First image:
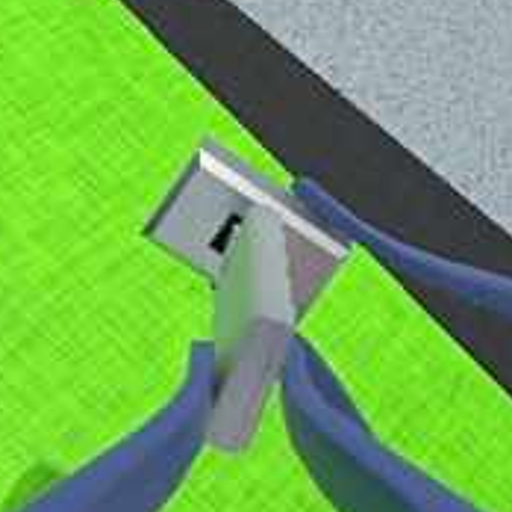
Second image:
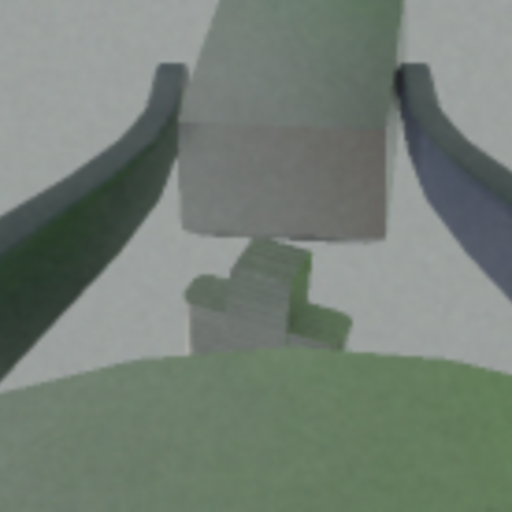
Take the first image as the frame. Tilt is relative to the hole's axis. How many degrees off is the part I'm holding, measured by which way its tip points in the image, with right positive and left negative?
-2.3°

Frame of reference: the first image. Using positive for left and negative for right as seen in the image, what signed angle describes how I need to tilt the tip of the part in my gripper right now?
-2.3°

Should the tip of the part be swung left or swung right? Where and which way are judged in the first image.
It should be swung right.

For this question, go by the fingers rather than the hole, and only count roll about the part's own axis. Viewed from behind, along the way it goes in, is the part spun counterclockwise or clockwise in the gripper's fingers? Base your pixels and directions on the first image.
clockwise

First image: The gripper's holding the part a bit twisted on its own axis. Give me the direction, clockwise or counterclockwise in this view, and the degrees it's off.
Clockwise, 21.6°

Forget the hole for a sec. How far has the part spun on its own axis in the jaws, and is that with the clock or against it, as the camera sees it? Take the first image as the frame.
21.6 degrees with the clock

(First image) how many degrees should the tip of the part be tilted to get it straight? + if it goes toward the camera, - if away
+5.3°

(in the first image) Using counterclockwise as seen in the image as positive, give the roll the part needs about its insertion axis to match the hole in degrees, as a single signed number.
-13.2

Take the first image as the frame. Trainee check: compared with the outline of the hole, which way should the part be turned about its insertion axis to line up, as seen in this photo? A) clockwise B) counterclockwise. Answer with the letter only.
A

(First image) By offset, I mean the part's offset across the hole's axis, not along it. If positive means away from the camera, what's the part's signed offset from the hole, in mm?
-3.7 mm

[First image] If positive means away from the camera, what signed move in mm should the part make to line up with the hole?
+3.7 mm

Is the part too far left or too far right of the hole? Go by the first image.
right
